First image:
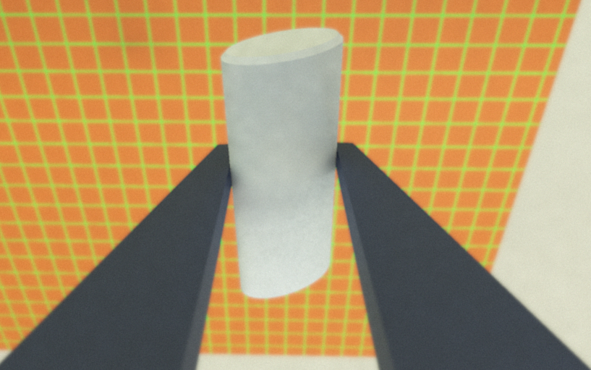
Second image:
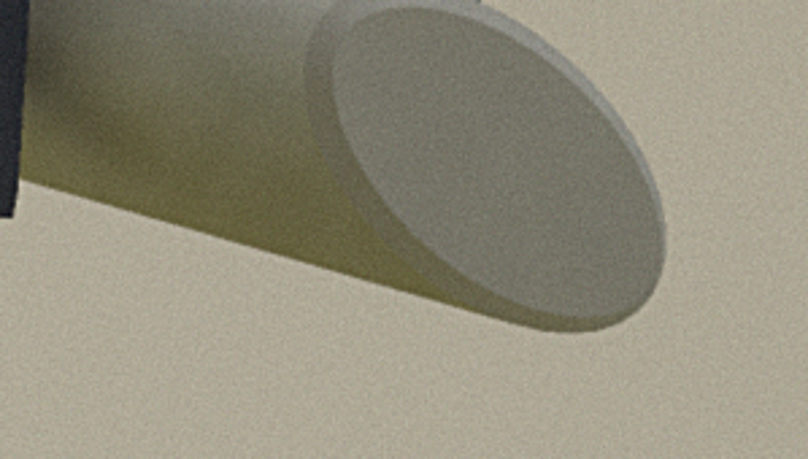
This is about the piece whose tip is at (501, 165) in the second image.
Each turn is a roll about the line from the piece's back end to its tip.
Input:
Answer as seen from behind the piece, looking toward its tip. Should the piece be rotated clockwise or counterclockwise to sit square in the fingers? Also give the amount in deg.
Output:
29.8° clockwise
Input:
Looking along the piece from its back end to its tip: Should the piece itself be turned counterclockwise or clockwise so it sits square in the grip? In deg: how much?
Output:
29.8° clockwise
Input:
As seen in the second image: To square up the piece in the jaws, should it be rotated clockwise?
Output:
no
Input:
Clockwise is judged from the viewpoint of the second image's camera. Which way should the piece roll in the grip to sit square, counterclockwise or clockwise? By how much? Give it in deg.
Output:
29.8° counterclockwise
